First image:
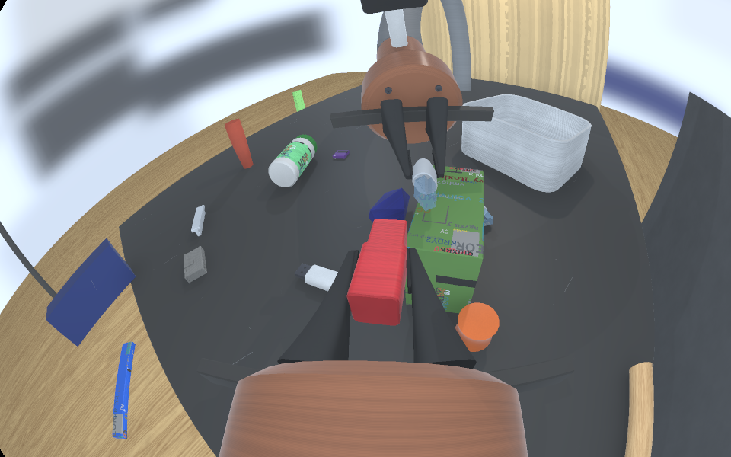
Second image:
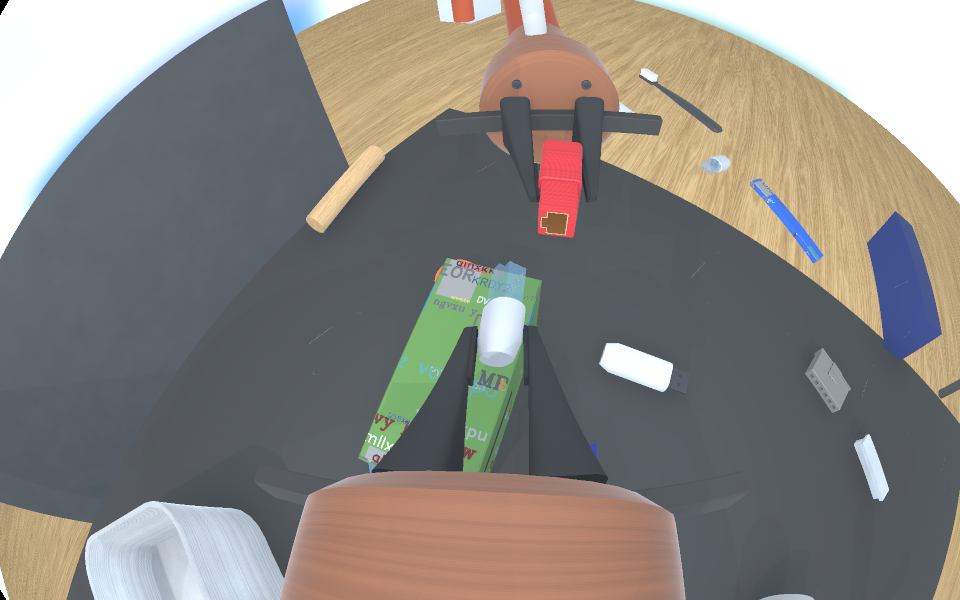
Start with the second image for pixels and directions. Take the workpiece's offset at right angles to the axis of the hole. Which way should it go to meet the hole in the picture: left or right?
Right

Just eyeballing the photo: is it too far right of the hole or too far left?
It's too far left.

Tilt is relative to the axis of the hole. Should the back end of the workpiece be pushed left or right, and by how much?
Left, 2°

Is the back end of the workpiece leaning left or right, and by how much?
Right, 2°

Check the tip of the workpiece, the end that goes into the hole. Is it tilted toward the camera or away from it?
Away from it

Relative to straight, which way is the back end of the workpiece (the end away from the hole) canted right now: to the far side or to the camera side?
Camera side

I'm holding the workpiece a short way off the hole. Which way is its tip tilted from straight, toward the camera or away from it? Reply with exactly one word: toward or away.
away

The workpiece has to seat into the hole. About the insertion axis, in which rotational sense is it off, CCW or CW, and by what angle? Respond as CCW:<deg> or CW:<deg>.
CW:31

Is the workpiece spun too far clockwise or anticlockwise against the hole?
clockwise
